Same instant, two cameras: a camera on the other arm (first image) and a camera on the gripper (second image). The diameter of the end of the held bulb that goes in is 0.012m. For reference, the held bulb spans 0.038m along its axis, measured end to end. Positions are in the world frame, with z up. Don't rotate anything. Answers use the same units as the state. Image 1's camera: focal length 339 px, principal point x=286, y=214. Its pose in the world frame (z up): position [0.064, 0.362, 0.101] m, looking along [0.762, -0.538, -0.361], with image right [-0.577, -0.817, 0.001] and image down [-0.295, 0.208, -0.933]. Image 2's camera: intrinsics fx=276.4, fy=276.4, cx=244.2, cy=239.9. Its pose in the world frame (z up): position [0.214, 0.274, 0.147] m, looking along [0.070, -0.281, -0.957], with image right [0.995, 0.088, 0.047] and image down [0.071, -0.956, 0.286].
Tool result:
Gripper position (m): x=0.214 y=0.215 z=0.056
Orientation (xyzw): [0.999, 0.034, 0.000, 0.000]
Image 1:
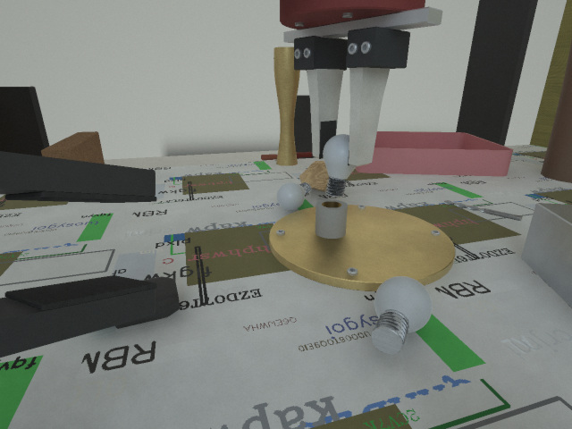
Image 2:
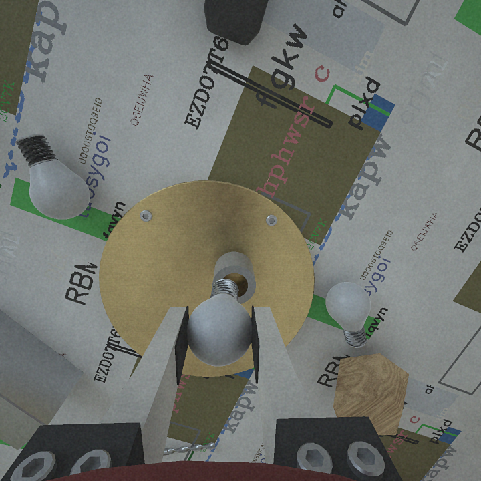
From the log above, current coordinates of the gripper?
x=0.214 y=0.215 z=0.056
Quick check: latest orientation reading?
[0.999, 0.034, 0.000, 0.000]
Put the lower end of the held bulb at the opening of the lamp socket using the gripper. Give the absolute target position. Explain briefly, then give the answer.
Now at x=0.214 y=0.215 z=0.056
Move by x=0.004 y=-0.002 z=-0.008
x: 0.214 + 0.004 = 0.218
y: 0.215 - 0.002 = 0.213
z: 0.056 - 0.008 = 0.048
So: x=0.218 y=0.213 z=0.048
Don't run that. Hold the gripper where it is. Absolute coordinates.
x=0.214 y=0.215 z=0.056
